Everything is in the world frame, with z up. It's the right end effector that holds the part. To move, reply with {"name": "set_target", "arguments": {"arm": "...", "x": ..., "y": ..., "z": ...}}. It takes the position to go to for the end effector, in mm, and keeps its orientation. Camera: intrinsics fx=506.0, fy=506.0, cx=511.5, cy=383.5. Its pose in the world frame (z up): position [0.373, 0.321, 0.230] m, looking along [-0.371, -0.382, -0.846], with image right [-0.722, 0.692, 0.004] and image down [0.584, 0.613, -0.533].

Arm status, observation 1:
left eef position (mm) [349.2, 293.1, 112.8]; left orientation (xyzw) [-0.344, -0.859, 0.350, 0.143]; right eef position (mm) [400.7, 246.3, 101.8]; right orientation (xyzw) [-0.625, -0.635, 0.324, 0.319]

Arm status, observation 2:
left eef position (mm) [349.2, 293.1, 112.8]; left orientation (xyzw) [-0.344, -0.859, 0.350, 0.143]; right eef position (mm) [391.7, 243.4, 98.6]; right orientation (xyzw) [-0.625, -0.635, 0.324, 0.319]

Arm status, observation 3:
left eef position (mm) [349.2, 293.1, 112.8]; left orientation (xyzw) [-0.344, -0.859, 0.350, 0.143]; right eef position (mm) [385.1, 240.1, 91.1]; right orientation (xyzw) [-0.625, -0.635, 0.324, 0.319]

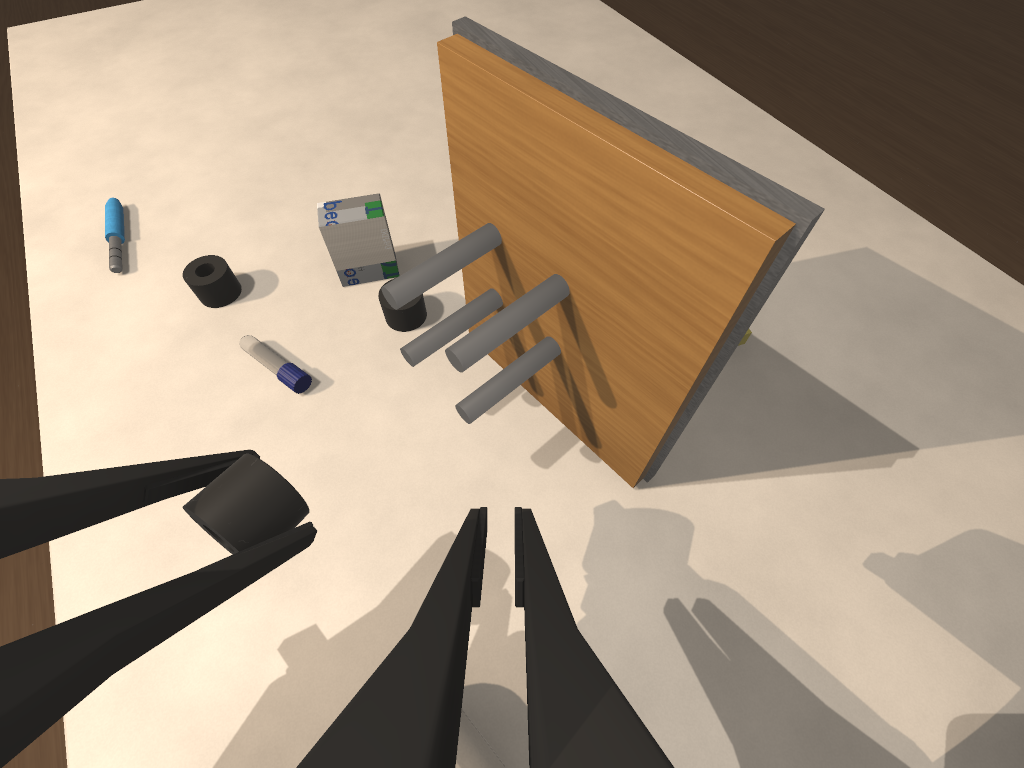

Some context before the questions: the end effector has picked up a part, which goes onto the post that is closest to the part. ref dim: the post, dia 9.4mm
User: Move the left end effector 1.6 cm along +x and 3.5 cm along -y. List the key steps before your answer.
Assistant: Now at [349.2, 293.1, 112.8]
Move by [16.0, -35.0, 0.0]
x: 349.2 + 16.0 = 365.2
y: 293.1 - 35.0 = 258.1
z: 112.8 + 0.0 = 112.8
So: {"name": "set_target", "arguments": {"arm": "left", "x": 365.2, "y": 258.1, "z": 112.8}}
